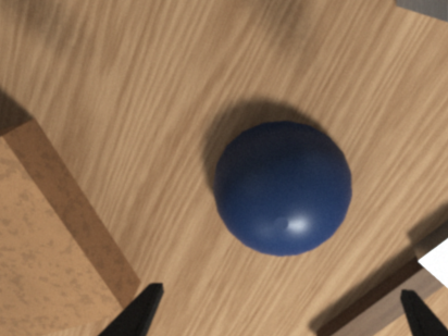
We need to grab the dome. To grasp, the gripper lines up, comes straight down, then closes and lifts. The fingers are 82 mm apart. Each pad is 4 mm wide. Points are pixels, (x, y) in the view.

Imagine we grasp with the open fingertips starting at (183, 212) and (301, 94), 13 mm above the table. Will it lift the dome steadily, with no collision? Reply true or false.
false
